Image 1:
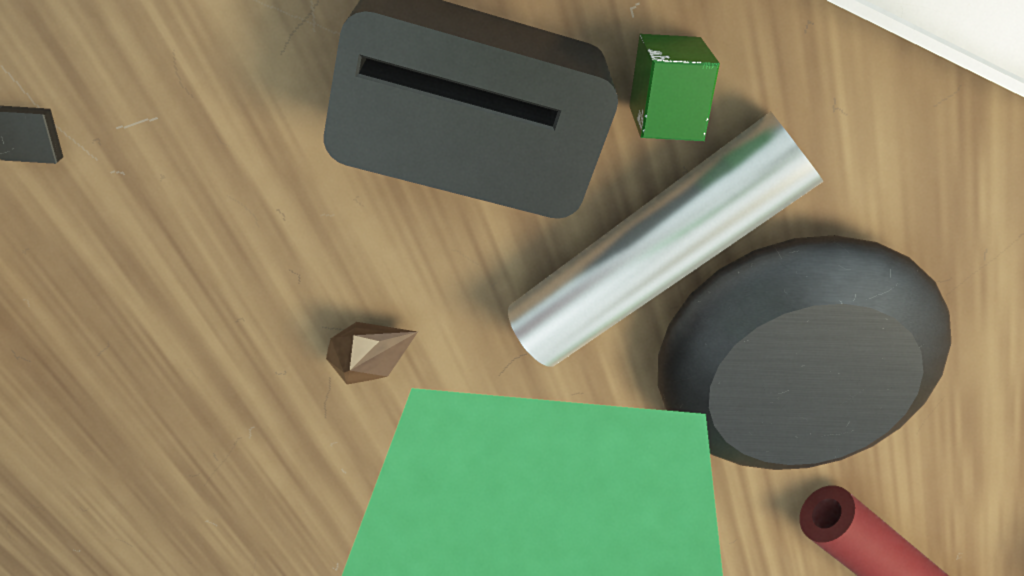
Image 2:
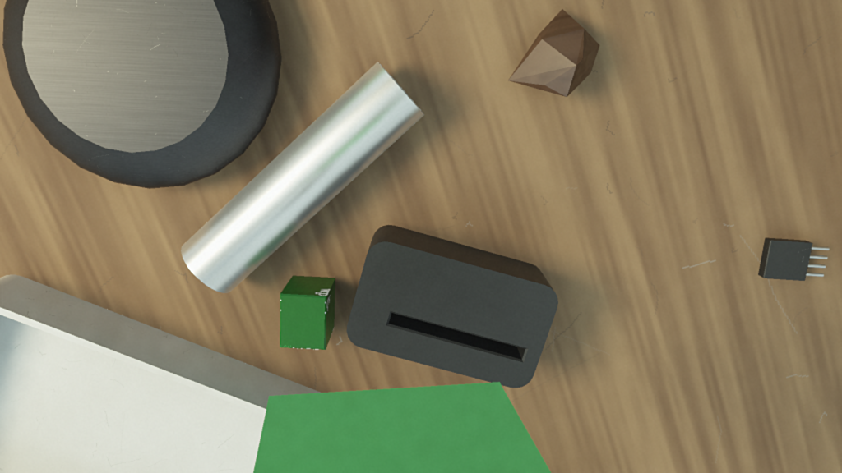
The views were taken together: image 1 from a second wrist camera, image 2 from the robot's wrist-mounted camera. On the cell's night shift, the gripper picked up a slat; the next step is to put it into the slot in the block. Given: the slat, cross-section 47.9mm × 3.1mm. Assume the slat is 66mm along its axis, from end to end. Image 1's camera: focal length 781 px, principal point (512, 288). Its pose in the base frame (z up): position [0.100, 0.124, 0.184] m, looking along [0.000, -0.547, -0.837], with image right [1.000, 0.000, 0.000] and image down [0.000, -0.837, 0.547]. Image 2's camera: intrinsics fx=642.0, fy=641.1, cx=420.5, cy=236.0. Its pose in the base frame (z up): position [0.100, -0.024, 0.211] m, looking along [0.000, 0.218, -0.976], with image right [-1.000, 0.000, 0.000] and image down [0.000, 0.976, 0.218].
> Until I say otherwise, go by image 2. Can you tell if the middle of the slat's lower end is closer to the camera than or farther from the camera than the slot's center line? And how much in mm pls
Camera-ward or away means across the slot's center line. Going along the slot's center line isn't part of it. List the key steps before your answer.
Image 2: leading end at (386, 395), slot at (457, 337)
Image 1: leading end at (555, 407), slot at (459, 93)
Let g be the gap along the axis, d the offset away from image 2's camera, and s the offset to the right in image 2
s ≈ -19.0 mm
In image 2 it looks 9.8 mm out along the axis: 0.37 g + 0.92 d + 0.1 s = 9.8
In image 1 it looks 46.3 mm out along the axis: 0.33 g - 0.92 d + 0.22 s = 46.3
Solving: g = 88.8 mm, d = -23.0 mm
Answer: 23.0 mm closer

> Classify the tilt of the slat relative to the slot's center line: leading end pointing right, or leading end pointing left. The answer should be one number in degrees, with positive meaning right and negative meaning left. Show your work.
Leading end at (386, 395)
20 mm back along its center line: (396, 446)
If it were straight, that would be at (381, 446)
The difference has a component of 14.9 px right
At about 5.61 px/mm, that's 14.9 / 5.61 = 2.7 mm
Its back end leans asin(2.7 / 20) = 8° that way, so its leading end points left
Answer: -8

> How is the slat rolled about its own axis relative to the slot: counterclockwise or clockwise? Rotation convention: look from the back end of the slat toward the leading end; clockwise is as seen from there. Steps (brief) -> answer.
Across its leading end, its midline runs from (269, 402) to (499, 388)
Matched to the slot, that would run from (272, 372) to (494, 416)
So it's rolled about 16° counterclockwise
Answer: Counterclockwise

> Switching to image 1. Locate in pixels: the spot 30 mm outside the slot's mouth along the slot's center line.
(451, 141)

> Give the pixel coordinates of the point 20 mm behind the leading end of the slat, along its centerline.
(543, 500)

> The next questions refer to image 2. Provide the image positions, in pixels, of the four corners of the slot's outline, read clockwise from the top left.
(391, 313), (525, 349), (522, 360), (388, 324)

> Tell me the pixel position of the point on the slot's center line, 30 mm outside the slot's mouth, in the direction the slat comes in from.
(462, 373)

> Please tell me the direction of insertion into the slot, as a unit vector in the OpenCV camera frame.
[0.00, -0.22, 0.98]

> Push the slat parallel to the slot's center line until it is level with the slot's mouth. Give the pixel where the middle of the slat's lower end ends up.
(400, 276)

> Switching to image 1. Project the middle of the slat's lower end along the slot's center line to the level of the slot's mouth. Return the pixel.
(539, 176)

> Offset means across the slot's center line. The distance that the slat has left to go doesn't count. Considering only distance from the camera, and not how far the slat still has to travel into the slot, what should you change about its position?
Move it closer to the camera

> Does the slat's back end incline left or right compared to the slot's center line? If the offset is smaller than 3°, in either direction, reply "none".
Left

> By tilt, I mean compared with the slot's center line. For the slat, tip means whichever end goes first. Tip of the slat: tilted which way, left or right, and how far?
8° to the right
